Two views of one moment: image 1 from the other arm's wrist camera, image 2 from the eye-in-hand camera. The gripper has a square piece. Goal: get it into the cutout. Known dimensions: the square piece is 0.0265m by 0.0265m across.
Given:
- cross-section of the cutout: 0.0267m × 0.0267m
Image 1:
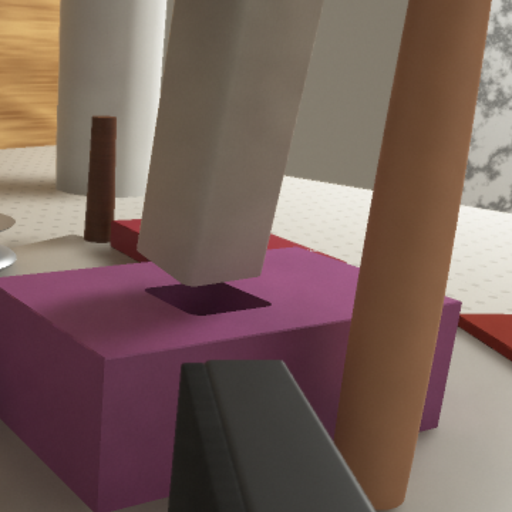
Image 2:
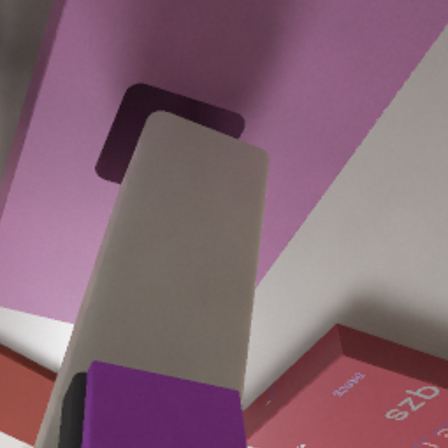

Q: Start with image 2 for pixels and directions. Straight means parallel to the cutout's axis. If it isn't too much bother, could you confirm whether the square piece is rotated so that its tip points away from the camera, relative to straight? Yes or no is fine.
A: Yes
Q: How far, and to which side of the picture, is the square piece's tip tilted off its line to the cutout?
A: 9° to the right
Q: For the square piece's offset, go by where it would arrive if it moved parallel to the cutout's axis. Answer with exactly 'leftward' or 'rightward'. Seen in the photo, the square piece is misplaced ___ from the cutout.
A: rightward
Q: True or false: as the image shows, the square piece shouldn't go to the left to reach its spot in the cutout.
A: False
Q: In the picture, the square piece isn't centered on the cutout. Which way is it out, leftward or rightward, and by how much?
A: Rightward, 4.7 mm
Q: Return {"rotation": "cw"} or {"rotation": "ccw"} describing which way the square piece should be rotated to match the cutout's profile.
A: {"rotation": "cw"}
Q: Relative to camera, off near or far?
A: Far
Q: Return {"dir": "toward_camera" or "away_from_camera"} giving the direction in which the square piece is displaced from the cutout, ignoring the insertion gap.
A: {"dir": "away_from_camera"}
